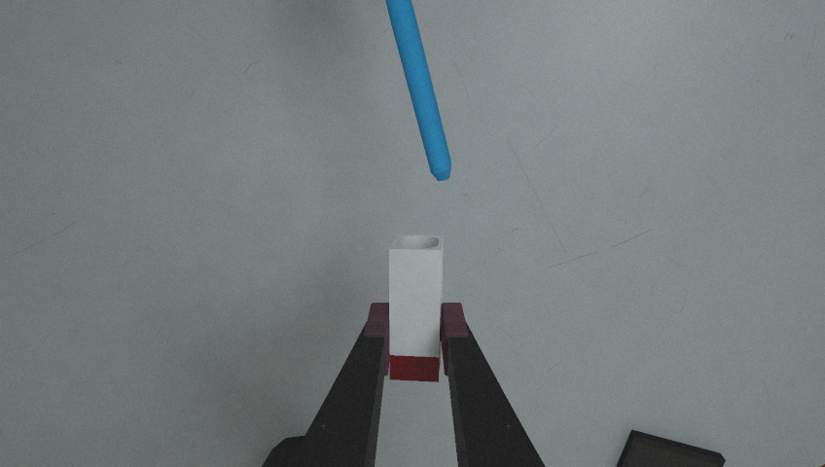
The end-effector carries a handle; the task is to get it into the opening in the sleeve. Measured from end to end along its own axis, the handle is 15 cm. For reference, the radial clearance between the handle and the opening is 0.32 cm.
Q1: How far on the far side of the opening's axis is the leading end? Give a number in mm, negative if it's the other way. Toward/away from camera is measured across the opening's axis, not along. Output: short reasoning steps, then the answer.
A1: Leading end at (443, 177), opening at (418, 241)
Gap along the axis ≈ 20.5 mm
Pushed straight in, it lands at (442, 231)
Its miss has a component of 10.4 px further from the camera
Scale that way ≈ 0.56 px/mm
Offset = 10.4 / 0.56 = 18.6 mm
Final answer: 18.6
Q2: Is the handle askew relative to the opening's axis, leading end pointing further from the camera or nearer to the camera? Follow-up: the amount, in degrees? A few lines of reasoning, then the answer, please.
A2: If it were straight, the handle would be seen about 86° from end-on
It's seen about 74° from end-on
Its tail end leans 86 - 74 = 12° nearer to the camera, so its leading end points further from the camera
Final answer: Further, 12°
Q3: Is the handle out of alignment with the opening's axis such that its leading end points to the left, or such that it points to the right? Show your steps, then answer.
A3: Leading end at (443, 177)
50 mm back along its center line: (407, 33)
If it were straight, that would be at (446, 31)
The difference has a component of 39.1 px to the left
At about 2.98 px/mm, that's 39.1 / 2.98 = 13.1 mm
Its tail end leans asin(13.1 / 50) = 15° that way, so its leading end points to the right
Final answer: Right
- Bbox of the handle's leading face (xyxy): [437, 173, 449, 181]
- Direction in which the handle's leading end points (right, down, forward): [0.26, 0.89, 0.38]
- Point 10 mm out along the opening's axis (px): (418, 212)
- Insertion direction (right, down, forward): [-0.01, 0.98, 0.20]
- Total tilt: 20°
